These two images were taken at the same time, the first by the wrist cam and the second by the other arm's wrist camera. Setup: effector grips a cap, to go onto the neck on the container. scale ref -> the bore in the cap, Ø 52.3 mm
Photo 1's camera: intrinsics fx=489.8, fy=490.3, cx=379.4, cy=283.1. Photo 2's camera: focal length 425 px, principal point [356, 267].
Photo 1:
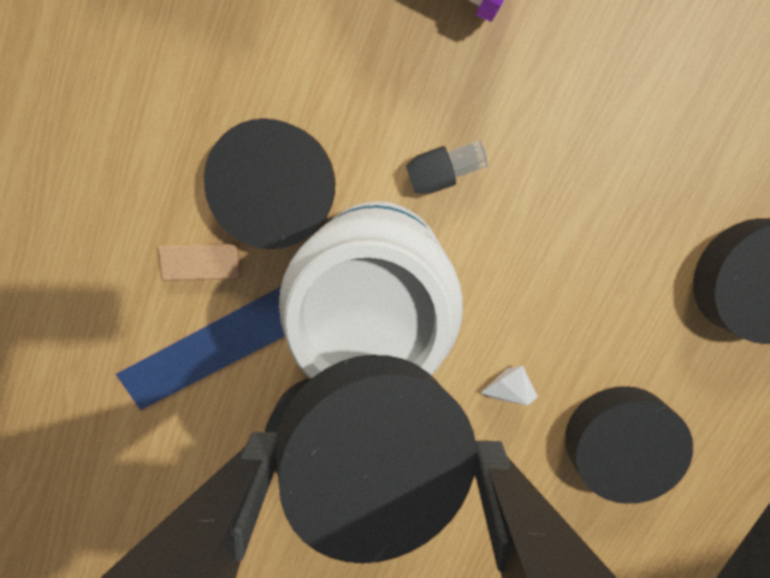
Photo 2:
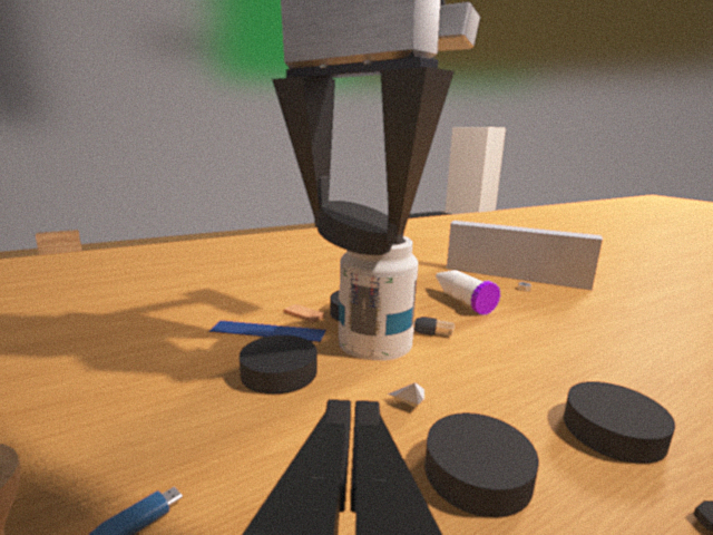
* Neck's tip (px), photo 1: [367, 325]
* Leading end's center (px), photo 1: [368, 441]
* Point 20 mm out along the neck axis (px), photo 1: [363, 350]
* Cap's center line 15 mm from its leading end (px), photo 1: [381, 468]
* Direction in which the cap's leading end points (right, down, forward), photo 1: [-0.25, -0.18, 0.95]
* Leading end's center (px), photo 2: [354, 237]
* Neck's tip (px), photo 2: [379, 239]
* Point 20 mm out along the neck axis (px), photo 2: [380, 214]
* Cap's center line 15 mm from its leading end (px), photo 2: [360, 218]
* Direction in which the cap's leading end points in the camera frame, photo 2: [-0.27, 0.87, 0.41]
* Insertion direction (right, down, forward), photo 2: [-0.02, 0.95, 0.30]
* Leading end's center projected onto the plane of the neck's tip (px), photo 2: [354, 248]
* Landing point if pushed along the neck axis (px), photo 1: [369, 427]
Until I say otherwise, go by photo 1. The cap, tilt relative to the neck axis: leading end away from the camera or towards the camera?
Away
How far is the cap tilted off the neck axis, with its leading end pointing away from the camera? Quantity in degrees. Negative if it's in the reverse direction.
4
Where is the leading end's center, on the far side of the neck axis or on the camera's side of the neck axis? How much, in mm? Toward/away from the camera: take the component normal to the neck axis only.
Far side, 33.5 mm
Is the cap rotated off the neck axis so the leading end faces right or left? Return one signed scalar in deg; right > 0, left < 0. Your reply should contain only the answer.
-16
